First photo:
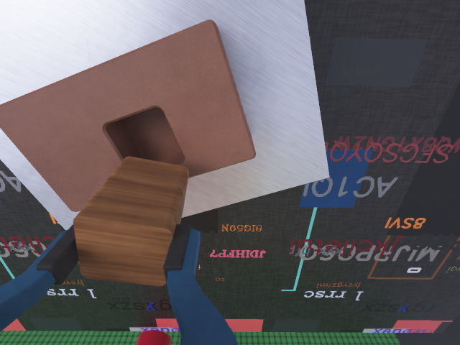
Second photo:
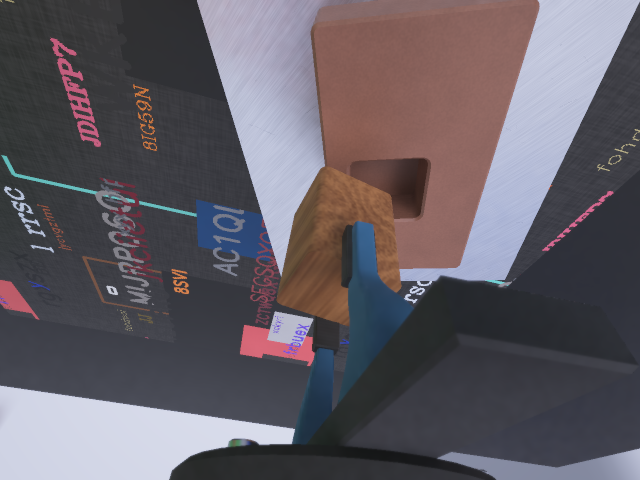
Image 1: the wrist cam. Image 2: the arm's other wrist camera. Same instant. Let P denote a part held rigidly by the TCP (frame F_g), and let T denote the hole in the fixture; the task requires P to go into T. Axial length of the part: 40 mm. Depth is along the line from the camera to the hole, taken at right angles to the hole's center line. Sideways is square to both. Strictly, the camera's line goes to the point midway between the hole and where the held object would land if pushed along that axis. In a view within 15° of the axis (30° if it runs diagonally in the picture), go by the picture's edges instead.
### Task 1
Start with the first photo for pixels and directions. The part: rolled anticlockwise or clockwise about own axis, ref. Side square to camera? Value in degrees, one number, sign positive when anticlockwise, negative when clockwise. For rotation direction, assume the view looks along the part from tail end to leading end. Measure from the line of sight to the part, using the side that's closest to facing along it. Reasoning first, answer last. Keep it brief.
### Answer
Across its leading end, its midline runs from (123, 182) to (185, 193)
Square to the camera, that would run from (125, 175) to (183, 199)
So it's rolled about 16° anticlockwise
So: 16

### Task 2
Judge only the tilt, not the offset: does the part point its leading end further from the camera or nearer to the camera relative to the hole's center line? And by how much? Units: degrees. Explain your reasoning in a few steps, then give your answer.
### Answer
Leading end at (155, 187)
30 mm back along its center line: (134, 233)
If it were straight, that would be at (132, 233)
The difference has a component of 0.1 px further from the camera
At about 2.03 px/mm, that's 0.1 / 2.03 = 0.0 mm
Its tail end leans asin(0.0 / 30) = 0° that way
So: 0 degrees

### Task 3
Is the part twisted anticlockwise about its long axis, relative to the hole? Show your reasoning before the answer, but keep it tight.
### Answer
Across its leading end, its midline runs from (123, 182) to (185, 193)
Matched to the hole, that would run from (128, 196) to (183, 179)
So it's rolled about 31° clockwise
So: no

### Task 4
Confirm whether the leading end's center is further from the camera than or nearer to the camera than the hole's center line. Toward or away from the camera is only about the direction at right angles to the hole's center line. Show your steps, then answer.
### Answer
The first photo: leading end at (155, 187), hole at (146, 145)
The second photo: leading end at (340, 208), hole at (386, 193)
Let g be the gap along the axis, d the offset away from the first photo's camera, and s the offset to the right in the first photo
s ≈ 14.0 mm
In the first photo it looks 13.6 mm out along the axis: 0.49 g + 0.86 d - 0.11 s = 13.6
In the second photo it looks 2.8 mm out along the axis: 0.61 g - 0.71 d + 0.36 s = 2.8
Solving: g = 10.1 mm, d = 11.8 mm
So: further

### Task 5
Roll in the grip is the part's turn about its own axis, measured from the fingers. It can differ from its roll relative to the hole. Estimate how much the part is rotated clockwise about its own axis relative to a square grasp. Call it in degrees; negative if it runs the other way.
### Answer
13
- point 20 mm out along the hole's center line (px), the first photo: (130, 164)
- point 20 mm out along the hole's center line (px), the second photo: (391, 227)
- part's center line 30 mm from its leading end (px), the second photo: (337, 269)
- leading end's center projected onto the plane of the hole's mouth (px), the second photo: (341, 192)
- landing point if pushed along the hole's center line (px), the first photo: (160, 177)

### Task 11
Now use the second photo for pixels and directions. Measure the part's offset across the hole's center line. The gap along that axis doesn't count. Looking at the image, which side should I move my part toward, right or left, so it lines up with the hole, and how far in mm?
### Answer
Right, 18.2 mm
